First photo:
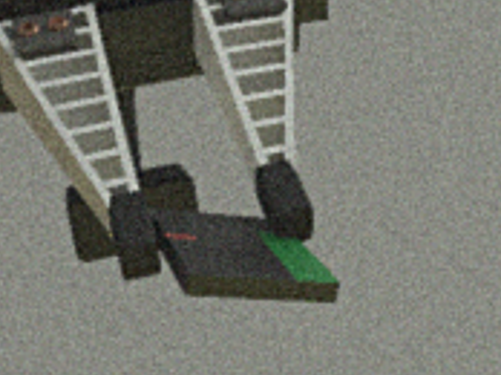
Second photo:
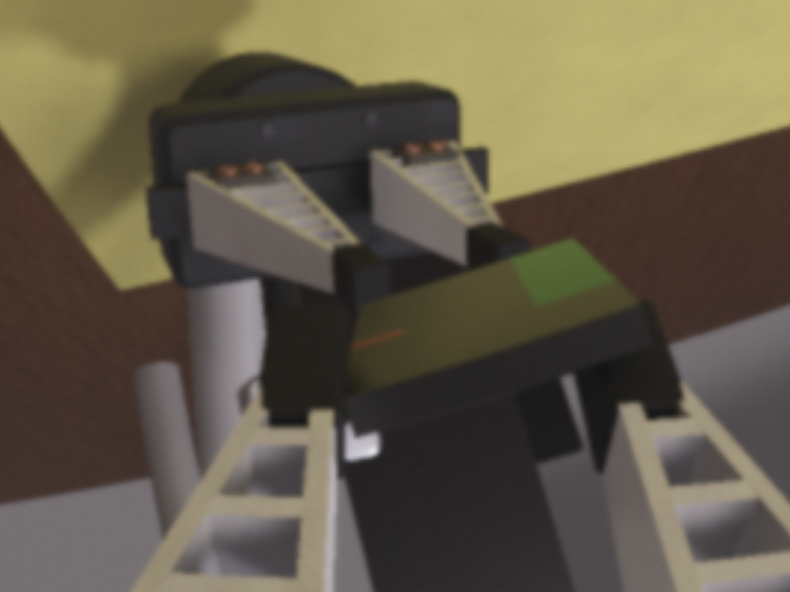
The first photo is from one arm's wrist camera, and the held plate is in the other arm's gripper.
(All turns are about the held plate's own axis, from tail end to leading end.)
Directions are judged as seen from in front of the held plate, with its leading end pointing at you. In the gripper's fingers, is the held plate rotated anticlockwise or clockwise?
Clockwise

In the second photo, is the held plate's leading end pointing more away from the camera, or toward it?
Away

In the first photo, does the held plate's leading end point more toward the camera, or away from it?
Toward
